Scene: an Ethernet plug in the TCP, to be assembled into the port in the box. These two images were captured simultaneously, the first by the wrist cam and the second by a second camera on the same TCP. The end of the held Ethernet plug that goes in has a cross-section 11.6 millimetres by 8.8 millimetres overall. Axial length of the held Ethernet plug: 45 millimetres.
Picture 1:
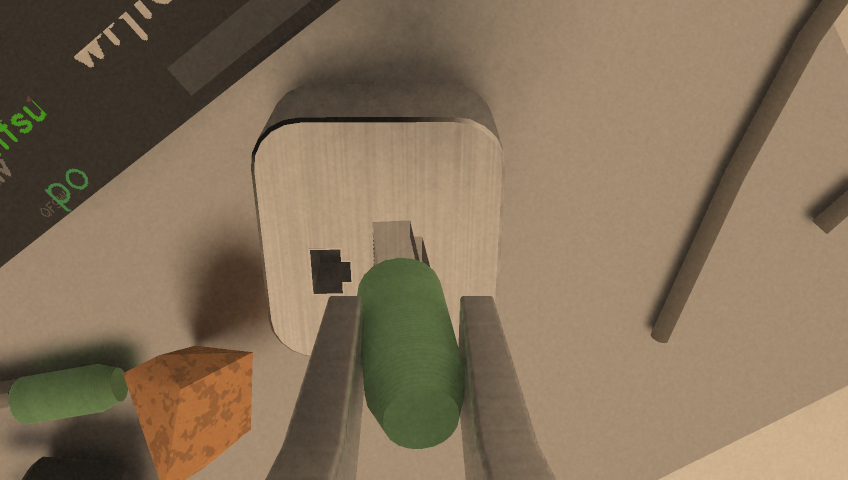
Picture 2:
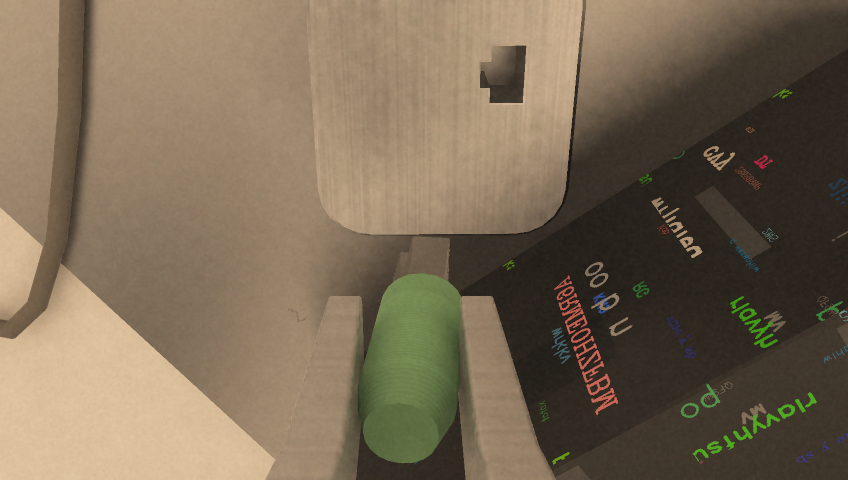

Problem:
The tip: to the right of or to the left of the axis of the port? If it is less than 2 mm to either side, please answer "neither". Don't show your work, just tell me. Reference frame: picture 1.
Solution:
Right
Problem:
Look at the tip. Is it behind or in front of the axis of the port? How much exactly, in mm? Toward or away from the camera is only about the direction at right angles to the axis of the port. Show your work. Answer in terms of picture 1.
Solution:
Picture 1: tip at (391,249), port at (326,272)
Picture 2: tip at (430,265), port at (507,74)
Let g be the gap along the axis, d the offset away from picture 1's camera, and s the offset to the right in picture 1
s ≈ 12.5 mm
In picture 1 it looks -6.2 mm out along the axis: 0.51 g + 0.86 d - 0.06 s = -6.2
In picture 2 it looks 24.3 mm out along the axis: 0.27 g - 0.77 d - 0.58 s = 24.3
Solving: g = 36.7 mm, d = -28.1 mm
So: In front, 28.1 mm
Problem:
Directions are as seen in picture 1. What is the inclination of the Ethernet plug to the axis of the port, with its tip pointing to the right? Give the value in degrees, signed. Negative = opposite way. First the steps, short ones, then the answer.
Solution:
Tip at (391,249)
30 mm back along its center line: (408,348)
If it were straight, that would be at (386,349)
The difference has a component of 22.0 px to the right
At about 6.94 px/mm, that's 22.0 / 6.94 = 3.2 mm
Its tail end leans asin(3.2 / 30) = 6° that way, so its tip points to the left
So: -6
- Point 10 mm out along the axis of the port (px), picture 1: (322,294)
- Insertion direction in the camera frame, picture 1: [-0.01, -0.47, 0.88]
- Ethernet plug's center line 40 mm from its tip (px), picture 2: (405,407)
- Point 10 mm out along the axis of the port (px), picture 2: (513,87)
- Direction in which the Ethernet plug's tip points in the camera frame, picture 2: [0.09, -0.44, 0.89]
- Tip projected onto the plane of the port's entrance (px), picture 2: (427,188)
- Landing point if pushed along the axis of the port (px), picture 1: (395,171)
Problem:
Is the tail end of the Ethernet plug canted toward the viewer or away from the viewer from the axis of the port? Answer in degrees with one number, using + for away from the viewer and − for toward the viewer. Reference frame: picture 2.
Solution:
-1
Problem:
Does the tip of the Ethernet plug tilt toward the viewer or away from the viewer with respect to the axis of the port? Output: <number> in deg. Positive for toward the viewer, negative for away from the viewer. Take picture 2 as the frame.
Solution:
-1
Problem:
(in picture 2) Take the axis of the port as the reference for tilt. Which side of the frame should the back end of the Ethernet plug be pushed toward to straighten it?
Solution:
Right
